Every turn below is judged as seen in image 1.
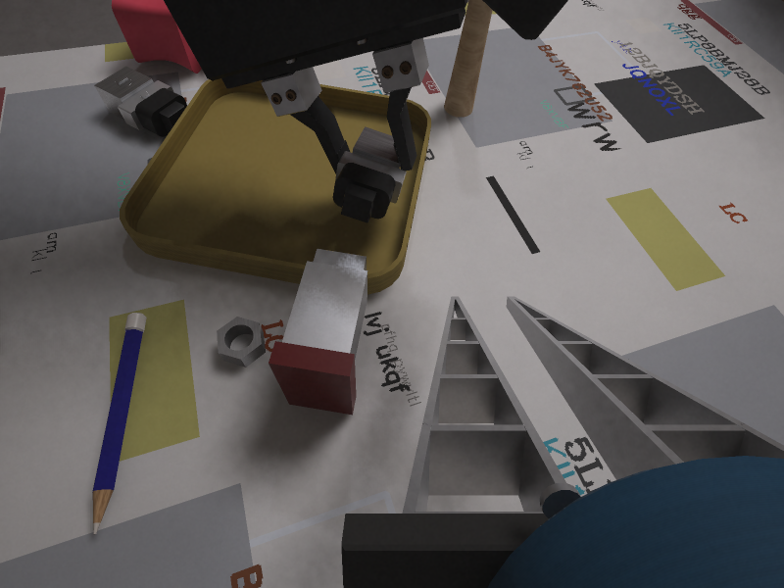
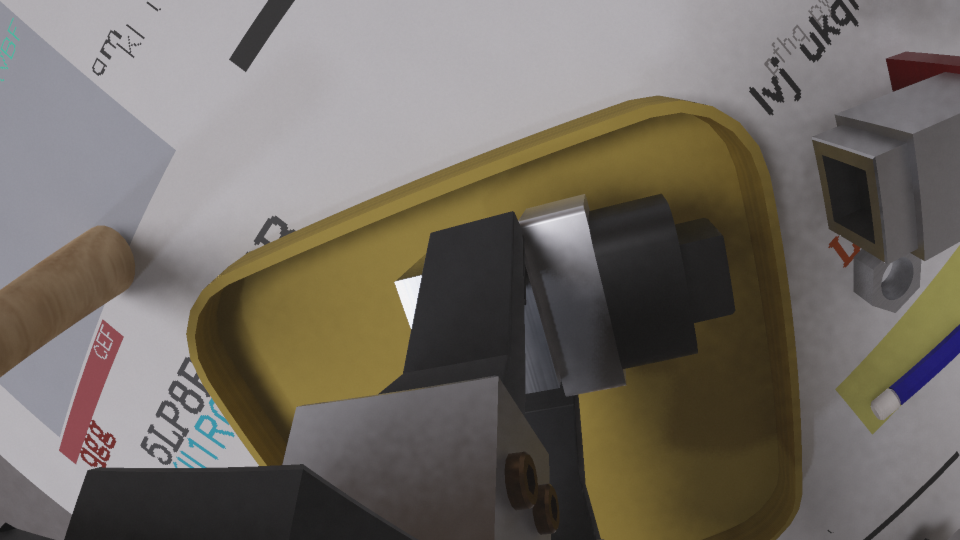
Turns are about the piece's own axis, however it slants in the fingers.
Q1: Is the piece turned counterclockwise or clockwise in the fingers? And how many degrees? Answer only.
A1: Clockwise, 29.9°

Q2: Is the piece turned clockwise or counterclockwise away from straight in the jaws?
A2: Clockwise
